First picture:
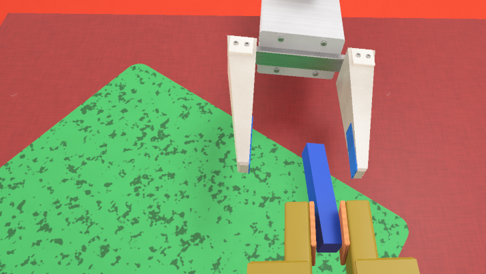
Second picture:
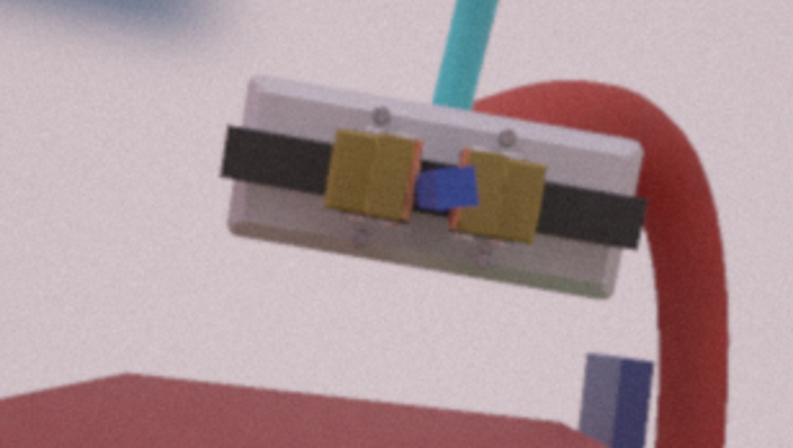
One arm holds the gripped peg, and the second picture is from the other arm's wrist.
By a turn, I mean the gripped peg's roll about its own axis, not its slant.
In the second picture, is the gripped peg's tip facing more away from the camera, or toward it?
Toward

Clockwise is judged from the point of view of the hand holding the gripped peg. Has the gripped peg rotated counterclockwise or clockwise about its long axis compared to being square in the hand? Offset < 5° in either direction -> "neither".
Clockwise

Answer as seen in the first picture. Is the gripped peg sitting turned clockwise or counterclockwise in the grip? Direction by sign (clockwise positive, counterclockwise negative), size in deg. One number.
17
